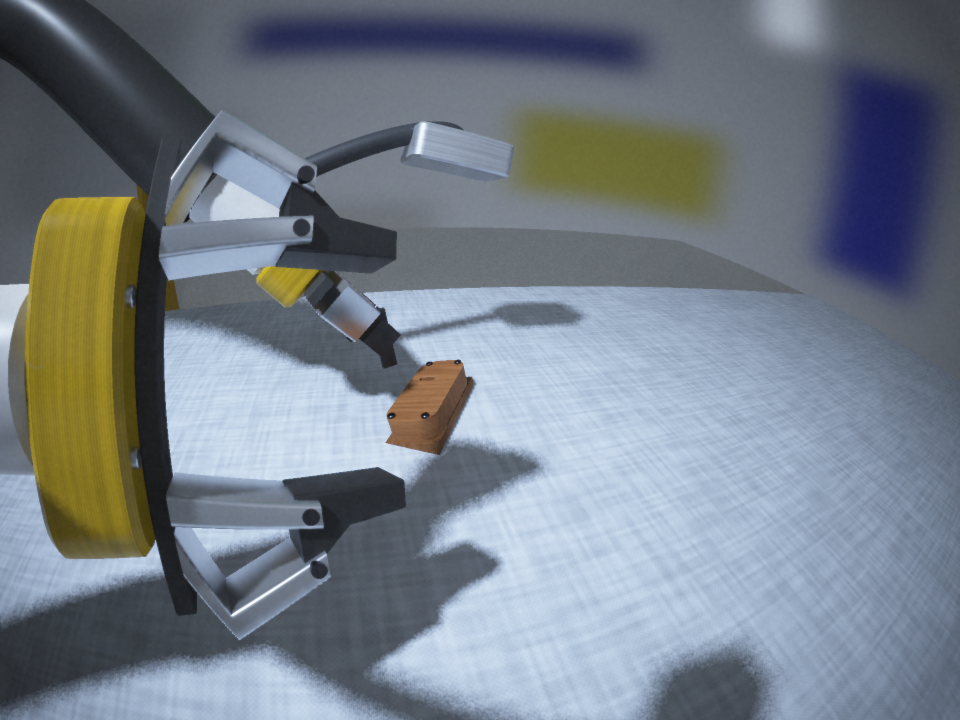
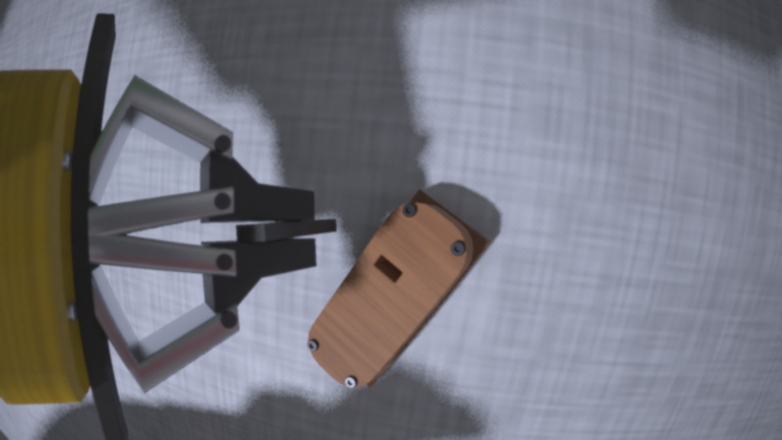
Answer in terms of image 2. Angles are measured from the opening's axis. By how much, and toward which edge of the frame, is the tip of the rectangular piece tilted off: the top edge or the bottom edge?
2.3° toward the top edge
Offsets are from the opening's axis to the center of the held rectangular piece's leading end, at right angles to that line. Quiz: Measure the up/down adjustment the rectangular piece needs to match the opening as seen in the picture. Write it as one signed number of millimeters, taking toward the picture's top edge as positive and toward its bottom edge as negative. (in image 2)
-18.3 mm
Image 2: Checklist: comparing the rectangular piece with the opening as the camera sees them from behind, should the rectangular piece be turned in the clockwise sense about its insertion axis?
Yes
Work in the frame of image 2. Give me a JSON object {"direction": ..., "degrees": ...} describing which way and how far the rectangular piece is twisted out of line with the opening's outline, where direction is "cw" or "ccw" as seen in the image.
{"direction": "ccw", "degrees": 39.3}
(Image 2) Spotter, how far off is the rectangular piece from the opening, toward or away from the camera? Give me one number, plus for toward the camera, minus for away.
-17.4 mm
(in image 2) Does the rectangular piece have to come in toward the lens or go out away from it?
in
